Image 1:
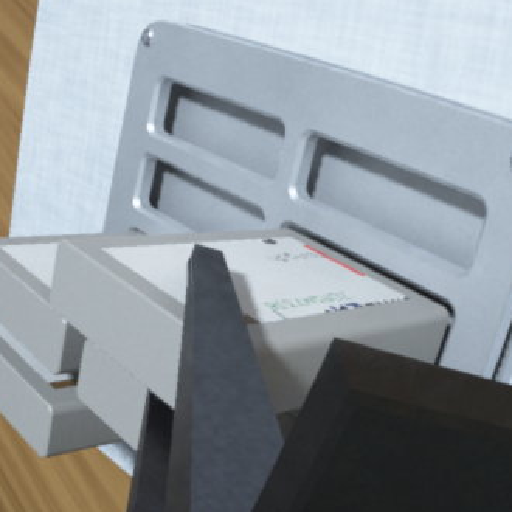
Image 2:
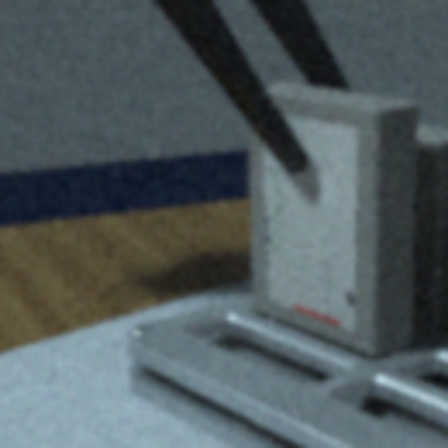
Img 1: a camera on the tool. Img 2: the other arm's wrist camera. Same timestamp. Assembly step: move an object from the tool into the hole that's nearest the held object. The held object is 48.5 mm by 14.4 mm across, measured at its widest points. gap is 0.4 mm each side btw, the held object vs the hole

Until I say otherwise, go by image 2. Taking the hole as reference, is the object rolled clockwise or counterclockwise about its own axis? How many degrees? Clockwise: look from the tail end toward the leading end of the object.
0 degrees
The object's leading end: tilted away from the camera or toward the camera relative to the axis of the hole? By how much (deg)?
0 degrees
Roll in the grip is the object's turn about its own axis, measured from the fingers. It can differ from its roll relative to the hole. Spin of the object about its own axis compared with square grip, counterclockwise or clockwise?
counterclockwise
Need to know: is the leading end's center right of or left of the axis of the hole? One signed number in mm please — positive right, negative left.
0.0
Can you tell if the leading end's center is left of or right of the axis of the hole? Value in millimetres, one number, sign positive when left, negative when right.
0.0
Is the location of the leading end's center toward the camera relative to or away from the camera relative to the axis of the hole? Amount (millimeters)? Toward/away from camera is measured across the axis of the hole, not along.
0.3 mm away
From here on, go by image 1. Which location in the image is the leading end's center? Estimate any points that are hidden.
(353, 295)
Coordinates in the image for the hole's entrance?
(353, 294)
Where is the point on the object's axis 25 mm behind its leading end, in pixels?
(273, 307)
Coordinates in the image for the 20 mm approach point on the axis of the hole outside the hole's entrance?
(290, 303)
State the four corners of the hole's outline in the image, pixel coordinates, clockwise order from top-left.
(283, 222), (454, 308), (432, 376), (268, 282)
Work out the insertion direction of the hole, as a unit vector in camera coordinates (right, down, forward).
[0.77, -0.04, 0.64]
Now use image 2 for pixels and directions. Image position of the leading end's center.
(328, 325)
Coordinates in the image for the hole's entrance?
(329, 326)
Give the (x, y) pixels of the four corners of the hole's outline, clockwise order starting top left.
(248, 309), (289, 297), (417, 345), (374, 360)
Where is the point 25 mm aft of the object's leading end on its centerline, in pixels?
(329, 234)
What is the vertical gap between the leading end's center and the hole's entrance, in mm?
0.2
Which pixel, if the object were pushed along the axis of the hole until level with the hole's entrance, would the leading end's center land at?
(328, 326)
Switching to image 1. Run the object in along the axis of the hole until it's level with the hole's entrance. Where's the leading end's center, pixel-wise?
(354, 295)
